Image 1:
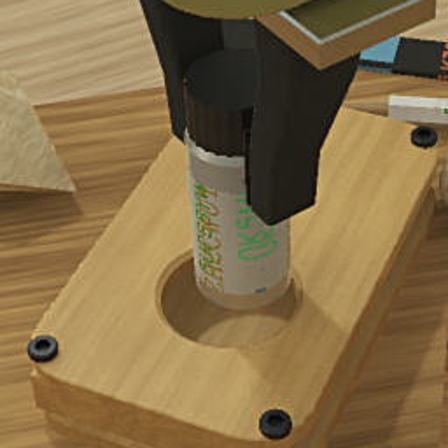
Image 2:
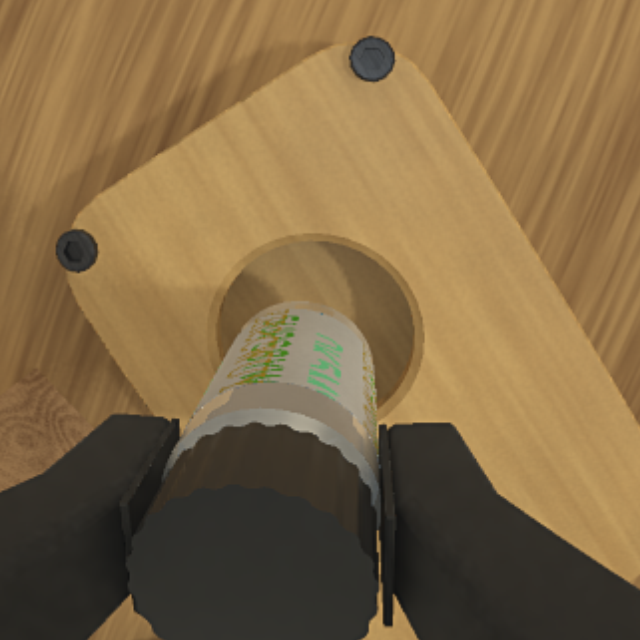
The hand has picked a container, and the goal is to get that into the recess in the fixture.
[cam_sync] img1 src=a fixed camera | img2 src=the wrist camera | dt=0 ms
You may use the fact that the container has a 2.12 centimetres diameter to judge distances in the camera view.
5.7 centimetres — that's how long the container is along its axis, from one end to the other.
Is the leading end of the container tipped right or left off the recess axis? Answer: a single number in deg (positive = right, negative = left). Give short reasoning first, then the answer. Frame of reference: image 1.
Leading end at [243, 281]
50 mm back along its center line: [234, 105]
If it were straight, that would be at [234, 105]
The difference has a component of 0.4 px right
At about 4.97 px/mm, that's 0.4 / 4.97 = 0.1 mm
Its tail end leans asin(0.1 / 50) = 0° that way
Answer: 0

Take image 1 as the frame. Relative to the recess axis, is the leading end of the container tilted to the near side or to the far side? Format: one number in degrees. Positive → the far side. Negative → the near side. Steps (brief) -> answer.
Leading end at [243, 281]
50 mm back along its center line: [234, 105]
If it were straight, that would be at [234, 105]
The difference has a component of 0.2 px to the far side
At about 3.09 px/mm, that's 0.2 / 3.09 = 0.1 mm
Its tail end leans asin(0.1 / 50) = 0° that way
Answer: 0
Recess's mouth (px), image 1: [228, 292]
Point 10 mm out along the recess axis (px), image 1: [226, 260]
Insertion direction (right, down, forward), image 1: [0.06, 0.79, 0.62]
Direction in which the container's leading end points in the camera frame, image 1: [0.06, 0.79, 0.61]
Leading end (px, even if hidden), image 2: [302, 365]
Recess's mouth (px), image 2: [314, 340]
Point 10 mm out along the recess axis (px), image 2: [310, 361]
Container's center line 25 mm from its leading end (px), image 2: [286, 433]
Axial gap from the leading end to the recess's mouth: 3.0 mm
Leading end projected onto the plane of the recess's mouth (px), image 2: [303, 359]
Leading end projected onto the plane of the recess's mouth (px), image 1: [244, 290]
